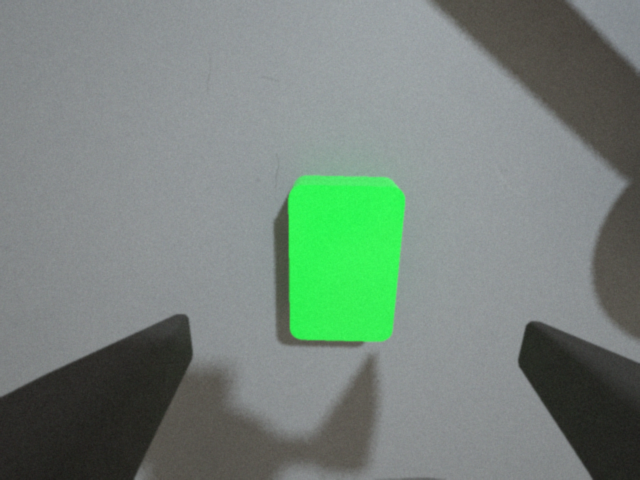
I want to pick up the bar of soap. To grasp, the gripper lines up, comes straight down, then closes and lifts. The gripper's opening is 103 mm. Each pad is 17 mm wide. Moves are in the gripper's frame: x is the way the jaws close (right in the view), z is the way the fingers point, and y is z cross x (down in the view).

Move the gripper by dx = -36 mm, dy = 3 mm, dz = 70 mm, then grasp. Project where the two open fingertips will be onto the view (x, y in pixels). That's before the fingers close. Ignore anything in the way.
(168, 257) and (375, 261)

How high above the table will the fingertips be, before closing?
13 mm

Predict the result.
A finger hits the bar of soap on the way in.
